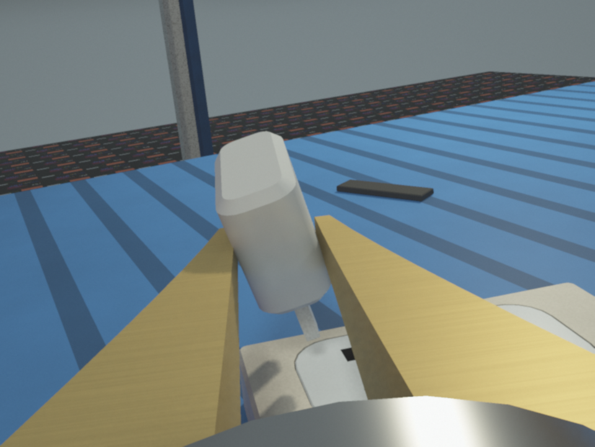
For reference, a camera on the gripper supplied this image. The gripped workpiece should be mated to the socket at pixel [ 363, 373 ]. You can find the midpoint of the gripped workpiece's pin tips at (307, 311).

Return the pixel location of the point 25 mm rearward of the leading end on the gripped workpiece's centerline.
(280, 244)
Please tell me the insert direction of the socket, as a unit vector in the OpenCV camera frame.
[0.09, 0.94, 0.33]
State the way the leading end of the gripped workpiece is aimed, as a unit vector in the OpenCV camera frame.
[0.31, 0.83, 0.47]
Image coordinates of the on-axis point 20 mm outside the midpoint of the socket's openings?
(359, 310)
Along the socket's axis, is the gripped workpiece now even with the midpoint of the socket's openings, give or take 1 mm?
No
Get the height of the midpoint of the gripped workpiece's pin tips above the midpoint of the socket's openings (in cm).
1.36
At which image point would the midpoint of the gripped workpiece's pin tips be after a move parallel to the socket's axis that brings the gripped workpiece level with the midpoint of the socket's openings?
(310, 350)
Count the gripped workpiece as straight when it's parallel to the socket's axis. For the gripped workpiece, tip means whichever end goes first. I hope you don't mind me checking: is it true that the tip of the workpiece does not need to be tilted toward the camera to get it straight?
No
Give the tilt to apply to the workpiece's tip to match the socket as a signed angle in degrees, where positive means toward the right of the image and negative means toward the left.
-13°
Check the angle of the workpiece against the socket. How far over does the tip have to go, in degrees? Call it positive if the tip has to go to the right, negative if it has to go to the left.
-13°
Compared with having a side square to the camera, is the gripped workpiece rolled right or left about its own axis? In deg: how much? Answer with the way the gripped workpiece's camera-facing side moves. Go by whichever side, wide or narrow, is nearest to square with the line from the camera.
5° left
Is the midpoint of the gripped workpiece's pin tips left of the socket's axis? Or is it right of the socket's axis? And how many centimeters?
1.52 cm left
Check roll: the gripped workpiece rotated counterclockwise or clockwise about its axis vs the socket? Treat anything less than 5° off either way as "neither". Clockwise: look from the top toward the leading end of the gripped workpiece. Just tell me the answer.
Clockwise
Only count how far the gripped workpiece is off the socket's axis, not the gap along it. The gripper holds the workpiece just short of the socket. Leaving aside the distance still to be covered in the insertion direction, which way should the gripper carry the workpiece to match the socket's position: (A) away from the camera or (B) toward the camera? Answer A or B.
B
